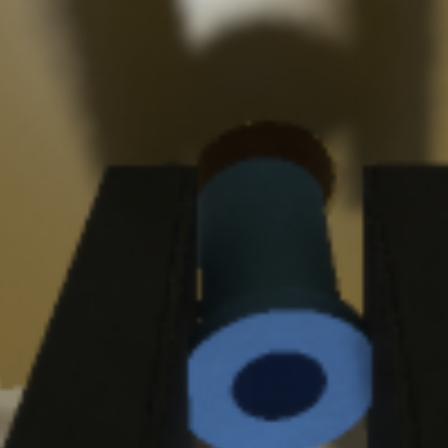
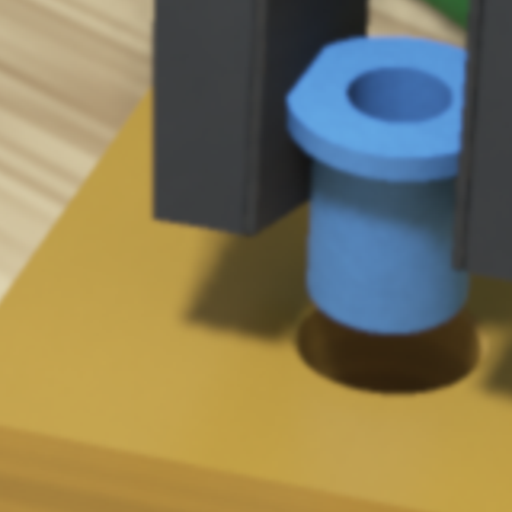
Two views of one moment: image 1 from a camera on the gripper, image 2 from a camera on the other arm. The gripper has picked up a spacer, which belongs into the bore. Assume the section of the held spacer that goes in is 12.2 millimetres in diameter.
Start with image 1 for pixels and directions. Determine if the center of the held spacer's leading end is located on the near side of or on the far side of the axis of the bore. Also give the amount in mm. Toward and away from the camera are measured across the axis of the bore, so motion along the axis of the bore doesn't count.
Near side, 1.2 mm
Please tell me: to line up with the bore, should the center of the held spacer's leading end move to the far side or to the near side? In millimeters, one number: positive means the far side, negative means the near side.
1.2
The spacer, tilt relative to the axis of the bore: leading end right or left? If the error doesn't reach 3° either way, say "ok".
ok
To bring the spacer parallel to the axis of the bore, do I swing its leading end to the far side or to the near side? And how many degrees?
Far side, 4°
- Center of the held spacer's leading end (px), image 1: (259, 208)
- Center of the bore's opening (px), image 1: (264, 185)
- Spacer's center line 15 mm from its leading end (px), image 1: (276, 361)
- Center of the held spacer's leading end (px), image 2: (387, 283)
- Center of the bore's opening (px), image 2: (389, 338)
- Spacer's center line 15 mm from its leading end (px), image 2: (398, 118)
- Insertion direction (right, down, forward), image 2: [-0.02, 0.89, 0.45]
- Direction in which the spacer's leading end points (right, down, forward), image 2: [-0.02, 0.86, 0.51]
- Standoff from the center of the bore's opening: 4.0 mm
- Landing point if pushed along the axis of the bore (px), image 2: (384, 328)
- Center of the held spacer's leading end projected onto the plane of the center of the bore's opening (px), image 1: (256, 176)
